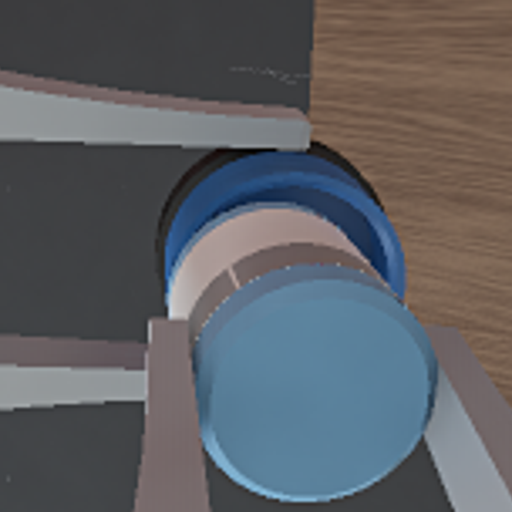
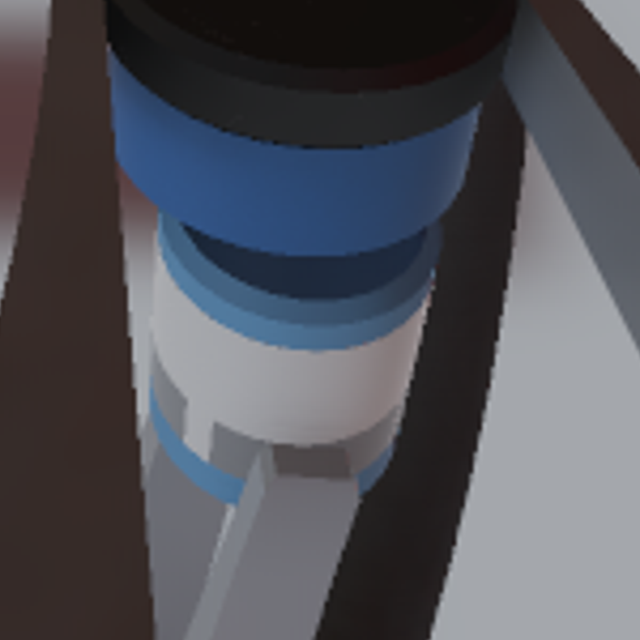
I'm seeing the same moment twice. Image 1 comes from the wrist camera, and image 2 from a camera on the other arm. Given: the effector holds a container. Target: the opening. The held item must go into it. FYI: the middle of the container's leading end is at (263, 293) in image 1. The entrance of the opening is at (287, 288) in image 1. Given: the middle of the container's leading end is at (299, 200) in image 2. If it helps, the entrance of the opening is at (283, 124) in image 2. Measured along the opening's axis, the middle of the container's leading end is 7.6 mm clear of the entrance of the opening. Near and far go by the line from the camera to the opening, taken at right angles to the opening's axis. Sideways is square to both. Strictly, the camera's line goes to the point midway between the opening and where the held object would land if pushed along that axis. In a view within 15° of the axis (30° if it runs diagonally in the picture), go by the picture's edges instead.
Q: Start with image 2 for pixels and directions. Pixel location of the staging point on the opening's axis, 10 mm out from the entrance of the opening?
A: (276, 183)

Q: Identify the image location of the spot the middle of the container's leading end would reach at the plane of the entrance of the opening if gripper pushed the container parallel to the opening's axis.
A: (305, 154)

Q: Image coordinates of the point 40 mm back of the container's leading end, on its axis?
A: (272, 396)

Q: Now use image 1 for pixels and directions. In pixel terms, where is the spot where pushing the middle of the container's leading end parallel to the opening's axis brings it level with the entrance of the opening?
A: (258, 278)

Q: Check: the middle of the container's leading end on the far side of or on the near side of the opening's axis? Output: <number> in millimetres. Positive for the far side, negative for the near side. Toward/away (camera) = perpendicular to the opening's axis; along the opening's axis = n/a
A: -4

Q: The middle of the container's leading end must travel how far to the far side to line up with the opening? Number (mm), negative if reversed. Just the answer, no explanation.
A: 4

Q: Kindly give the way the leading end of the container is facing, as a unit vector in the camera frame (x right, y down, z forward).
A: [-0.07, -0.36, 0.93]

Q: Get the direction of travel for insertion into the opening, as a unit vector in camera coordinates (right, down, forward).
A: [-0.02, -0.37, 0.93]

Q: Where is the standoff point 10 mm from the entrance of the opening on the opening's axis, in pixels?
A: (296, 308)

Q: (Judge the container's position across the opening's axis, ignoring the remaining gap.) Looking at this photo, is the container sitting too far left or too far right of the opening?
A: It's sitting too far left.
